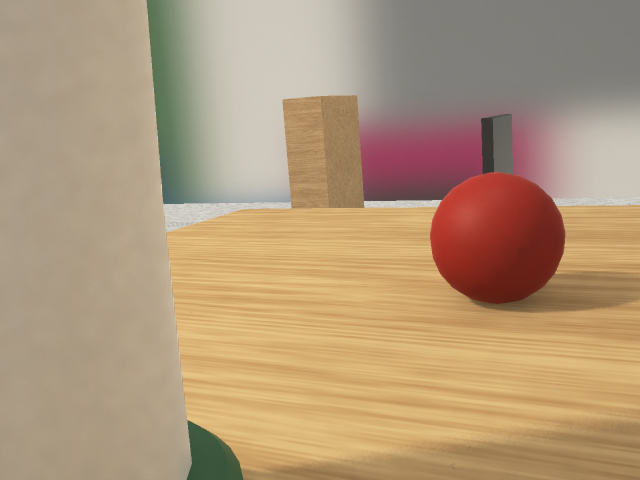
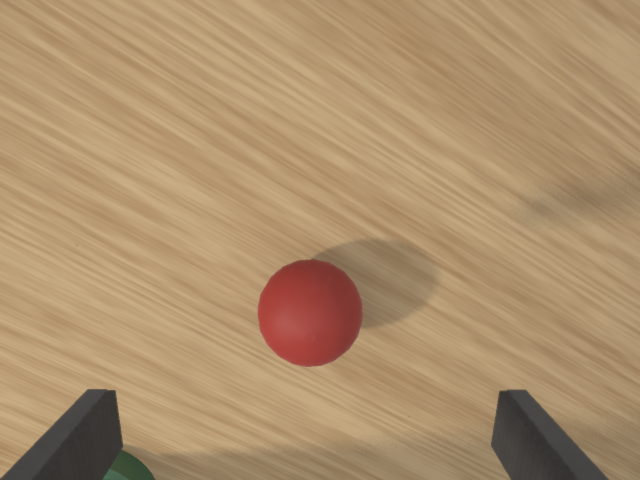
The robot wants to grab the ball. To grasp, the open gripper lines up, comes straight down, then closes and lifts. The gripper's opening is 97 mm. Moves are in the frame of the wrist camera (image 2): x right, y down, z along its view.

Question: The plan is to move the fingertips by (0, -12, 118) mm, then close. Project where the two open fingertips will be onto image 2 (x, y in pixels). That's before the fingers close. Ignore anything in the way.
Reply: (229, 299) and (398, 300)

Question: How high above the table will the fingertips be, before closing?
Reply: 35 mm

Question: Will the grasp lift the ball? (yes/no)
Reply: yes
